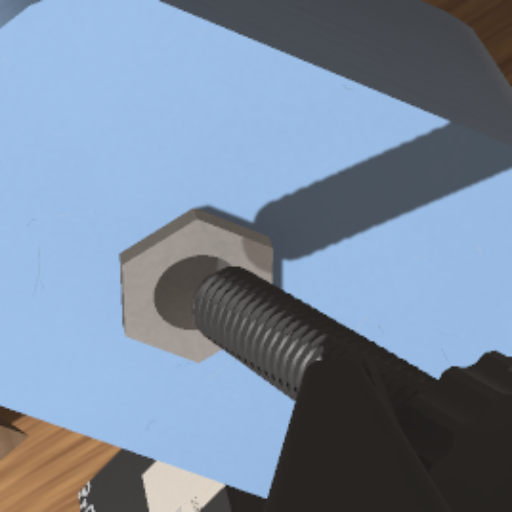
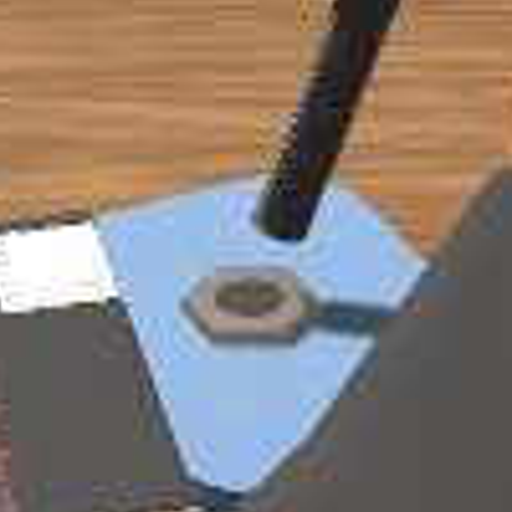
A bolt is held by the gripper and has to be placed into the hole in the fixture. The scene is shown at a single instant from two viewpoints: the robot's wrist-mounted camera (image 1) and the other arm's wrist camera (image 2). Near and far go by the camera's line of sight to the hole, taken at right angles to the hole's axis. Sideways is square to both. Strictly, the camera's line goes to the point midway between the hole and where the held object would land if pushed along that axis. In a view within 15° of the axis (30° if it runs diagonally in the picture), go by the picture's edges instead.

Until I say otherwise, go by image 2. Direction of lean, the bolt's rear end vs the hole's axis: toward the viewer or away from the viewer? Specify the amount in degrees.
away, 4.7°
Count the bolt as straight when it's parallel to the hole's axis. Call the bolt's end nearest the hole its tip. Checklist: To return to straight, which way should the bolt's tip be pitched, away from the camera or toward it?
The tip should be pitched 4.7° away from the camera.
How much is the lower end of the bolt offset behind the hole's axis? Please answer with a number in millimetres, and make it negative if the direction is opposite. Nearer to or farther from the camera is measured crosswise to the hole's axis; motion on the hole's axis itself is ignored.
2.4
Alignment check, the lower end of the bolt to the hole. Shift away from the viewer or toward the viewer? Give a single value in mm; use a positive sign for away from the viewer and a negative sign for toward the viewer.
-2.4
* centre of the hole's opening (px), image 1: x=197, y=293
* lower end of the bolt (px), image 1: x=227, y=304
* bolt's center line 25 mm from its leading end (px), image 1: x=339, y=376
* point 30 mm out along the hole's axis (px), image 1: x=245, y=466
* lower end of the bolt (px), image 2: x=278, y=228
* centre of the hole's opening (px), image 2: x=250, y=297
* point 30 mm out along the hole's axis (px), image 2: x=246, y=92
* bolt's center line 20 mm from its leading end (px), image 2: x=331, y=92
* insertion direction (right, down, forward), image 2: [0.02, 0.83, 0.55]
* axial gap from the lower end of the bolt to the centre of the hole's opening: 8.9 mm
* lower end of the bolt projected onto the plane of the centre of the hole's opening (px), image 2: x=279, y=287
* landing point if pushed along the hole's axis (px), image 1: x=213, y=258
